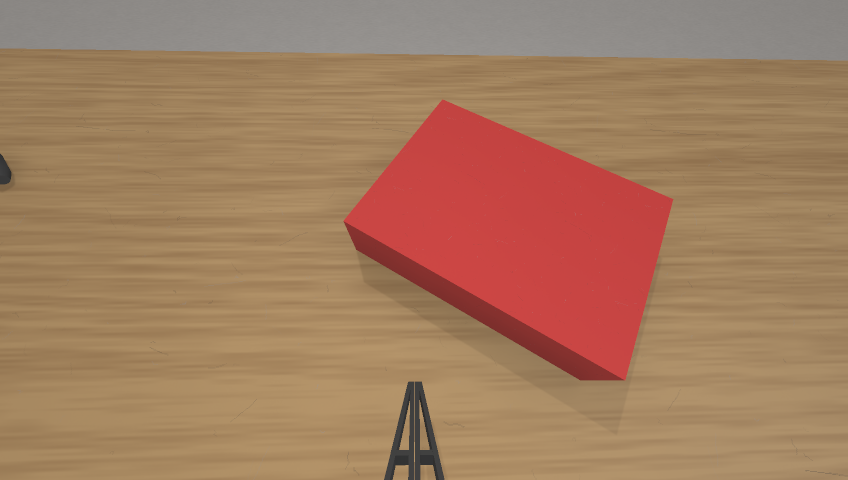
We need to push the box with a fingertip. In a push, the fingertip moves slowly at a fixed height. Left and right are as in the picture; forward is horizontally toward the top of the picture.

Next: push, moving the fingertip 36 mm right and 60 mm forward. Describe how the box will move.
It slides along with almost no turn.
